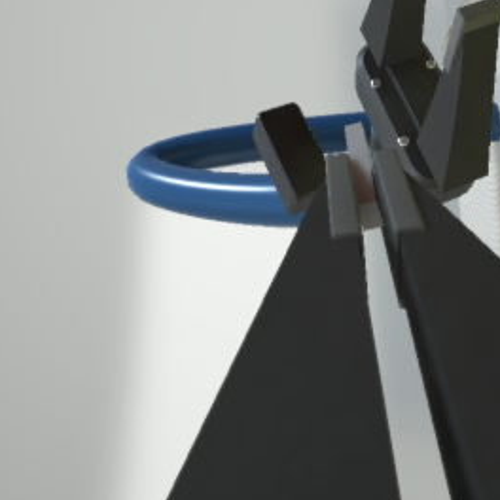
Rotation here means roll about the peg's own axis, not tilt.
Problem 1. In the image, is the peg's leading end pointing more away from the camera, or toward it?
away
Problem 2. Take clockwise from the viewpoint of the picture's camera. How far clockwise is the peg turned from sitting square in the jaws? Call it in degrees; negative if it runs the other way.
-11
